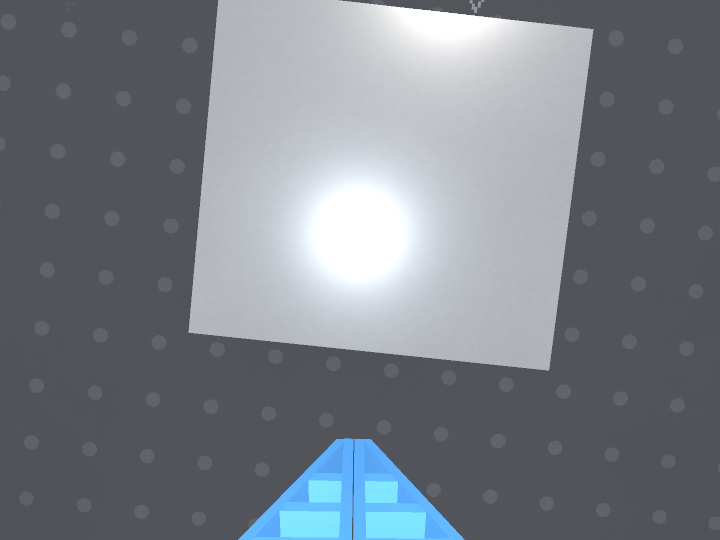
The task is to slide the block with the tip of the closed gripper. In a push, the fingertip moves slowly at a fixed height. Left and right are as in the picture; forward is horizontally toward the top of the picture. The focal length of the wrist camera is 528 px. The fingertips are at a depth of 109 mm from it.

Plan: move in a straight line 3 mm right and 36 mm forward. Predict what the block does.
It slides along with almost no turn.

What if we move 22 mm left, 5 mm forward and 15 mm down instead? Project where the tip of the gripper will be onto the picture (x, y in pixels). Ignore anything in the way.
[260, 406]

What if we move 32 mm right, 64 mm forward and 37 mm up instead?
[596, 89]
